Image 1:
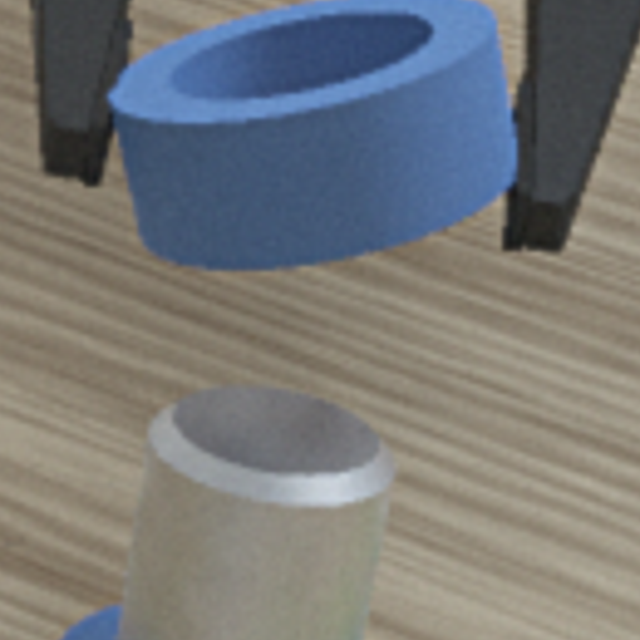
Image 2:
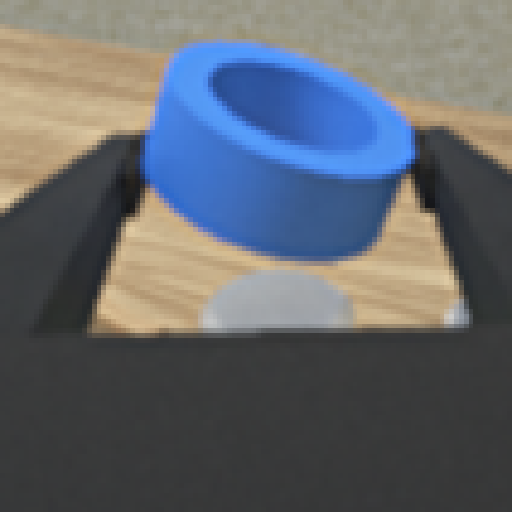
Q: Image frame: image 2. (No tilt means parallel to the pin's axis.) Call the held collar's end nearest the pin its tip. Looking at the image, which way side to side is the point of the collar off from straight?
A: Left
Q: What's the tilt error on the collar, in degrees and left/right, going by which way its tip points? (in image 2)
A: 20° left
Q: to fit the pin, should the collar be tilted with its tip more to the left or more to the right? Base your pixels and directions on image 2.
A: right
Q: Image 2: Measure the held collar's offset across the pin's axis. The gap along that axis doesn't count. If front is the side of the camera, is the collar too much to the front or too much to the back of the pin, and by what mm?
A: Too much to the front, 3.8 mm.
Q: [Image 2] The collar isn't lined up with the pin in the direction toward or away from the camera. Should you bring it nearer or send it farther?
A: Farther
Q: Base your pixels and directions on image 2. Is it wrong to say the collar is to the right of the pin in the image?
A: Yes
